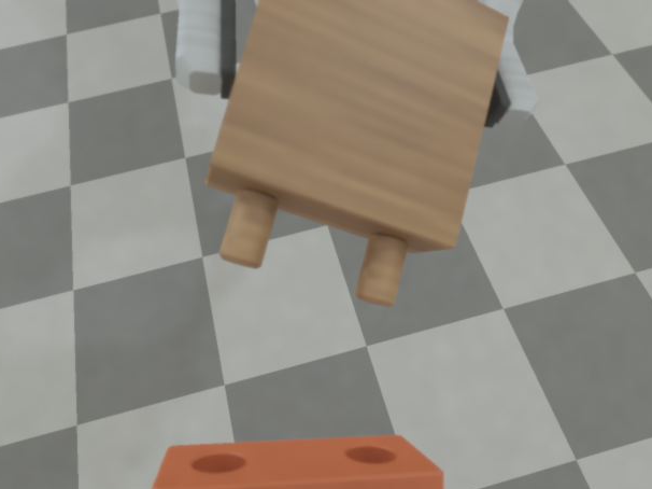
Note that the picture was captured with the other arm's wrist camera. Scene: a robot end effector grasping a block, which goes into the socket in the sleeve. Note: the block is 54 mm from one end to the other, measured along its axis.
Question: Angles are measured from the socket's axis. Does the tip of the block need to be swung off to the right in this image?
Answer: Yes.
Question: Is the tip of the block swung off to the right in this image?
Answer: No.
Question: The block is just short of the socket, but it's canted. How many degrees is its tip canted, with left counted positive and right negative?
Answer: +14°
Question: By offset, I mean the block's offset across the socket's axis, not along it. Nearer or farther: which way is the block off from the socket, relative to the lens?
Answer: Farther
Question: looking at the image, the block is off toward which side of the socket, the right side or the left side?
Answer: the right side
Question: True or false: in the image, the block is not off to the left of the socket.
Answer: True
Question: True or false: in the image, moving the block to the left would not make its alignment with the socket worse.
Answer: True
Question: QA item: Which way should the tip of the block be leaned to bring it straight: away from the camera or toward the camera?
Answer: The tip should be leaned 3° away from the camera.
